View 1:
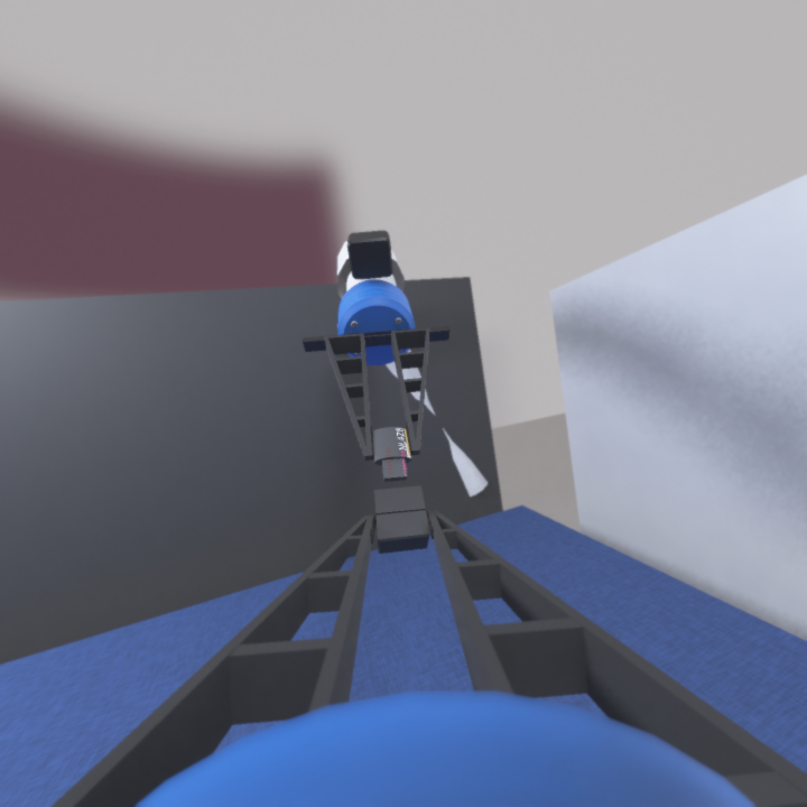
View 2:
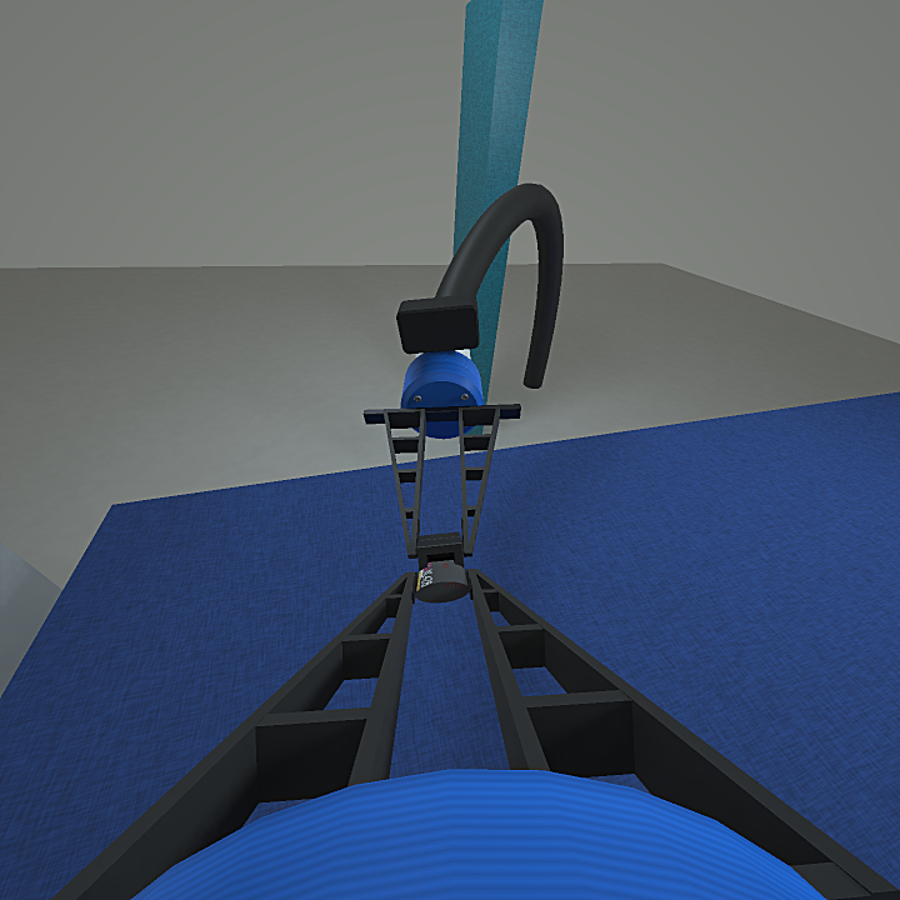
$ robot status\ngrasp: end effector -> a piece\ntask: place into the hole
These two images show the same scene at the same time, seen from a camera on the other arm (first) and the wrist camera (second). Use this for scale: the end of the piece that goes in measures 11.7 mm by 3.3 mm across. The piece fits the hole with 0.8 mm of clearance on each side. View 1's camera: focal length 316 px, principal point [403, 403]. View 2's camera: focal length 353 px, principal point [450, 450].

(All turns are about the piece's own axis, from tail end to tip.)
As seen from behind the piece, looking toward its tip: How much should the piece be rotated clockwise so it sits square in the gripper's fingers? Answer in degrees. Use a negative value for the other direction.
3
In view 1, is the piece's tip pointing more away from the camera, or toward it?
toward
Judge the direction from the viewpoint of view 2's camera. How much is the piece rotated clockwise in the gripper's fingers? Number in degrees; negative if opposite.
-3
